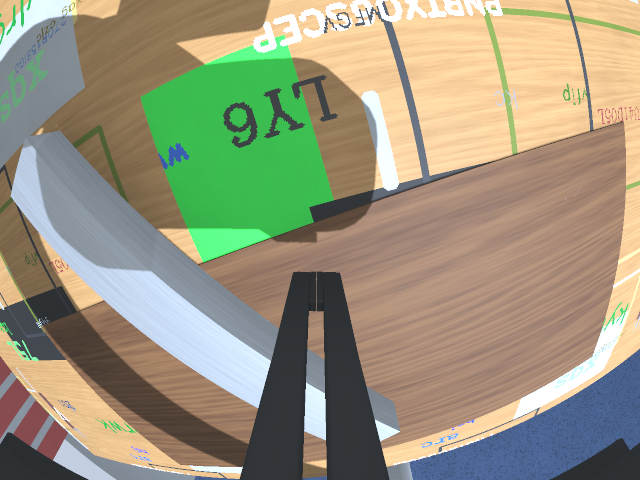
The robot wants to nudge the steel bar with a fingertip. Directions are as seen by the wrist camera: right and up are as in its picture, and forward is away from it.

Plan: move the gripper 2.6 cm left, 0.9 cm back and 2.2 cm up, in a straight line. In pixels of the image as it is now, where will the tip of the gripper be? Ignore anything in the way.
[241, 217]

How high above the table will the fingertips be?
2.0 cm

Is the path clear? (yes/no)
yes

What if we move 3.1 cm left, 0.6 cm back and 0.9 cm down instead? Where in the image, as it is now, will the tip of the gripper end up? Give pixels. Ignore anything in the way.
[232, 301]

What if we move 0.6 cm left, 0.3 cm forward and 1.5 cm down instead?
[302, 313]
